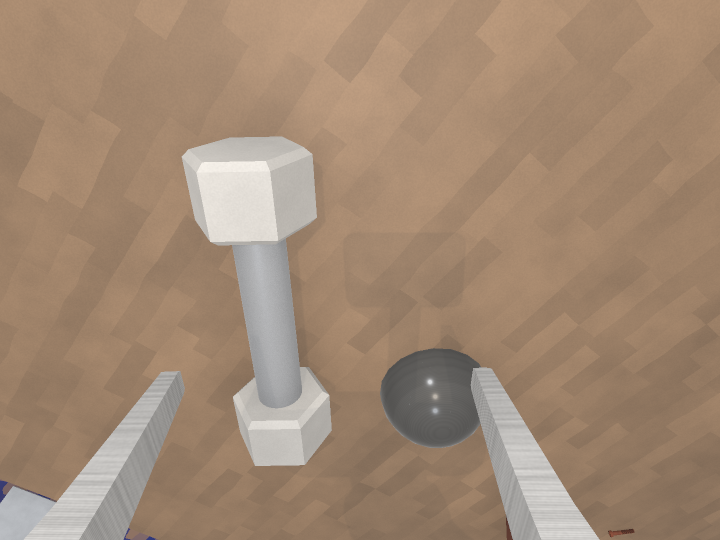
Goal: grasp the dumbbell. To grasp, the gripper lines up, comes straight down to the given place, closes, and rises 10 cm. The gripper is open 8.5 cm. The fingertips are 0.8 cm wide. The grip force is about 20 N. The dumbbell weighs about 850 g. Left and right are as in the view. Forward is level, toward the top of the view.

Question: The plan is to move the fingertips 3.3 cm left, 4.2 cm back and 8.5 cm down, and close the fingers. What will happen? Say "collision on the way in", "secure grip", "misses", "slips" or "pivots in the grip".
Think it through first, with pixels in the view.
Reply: Open fingertips: [190, 325] and [358, 323]
Their height above the table: 2.3 cm
Way in: clear.
The fingers overlap it by 1.3 cm from their tips.
Width at the pads: 2.3 cm
Once gripped, the pads press on it head-on.
Weight: about 850 g
Center of mass: [269, 317], 0.5 cm horizontally from the middle of where it's gripped
The pads can hold that.
Answer: secure grip

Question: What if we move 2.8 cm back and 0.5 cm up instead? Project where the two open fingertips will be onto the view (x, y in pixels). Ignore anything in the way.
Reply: [194, 457] and [465, 454]

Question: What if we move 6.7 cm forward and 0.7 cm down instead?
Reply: [138, 143] and [499, 139]

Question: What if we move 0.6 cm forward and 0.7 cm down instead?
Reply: [186, 350] and [469, 347]

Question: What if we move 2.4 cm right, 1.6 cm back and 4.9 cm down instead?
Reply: [291, 324] and [499, 322]
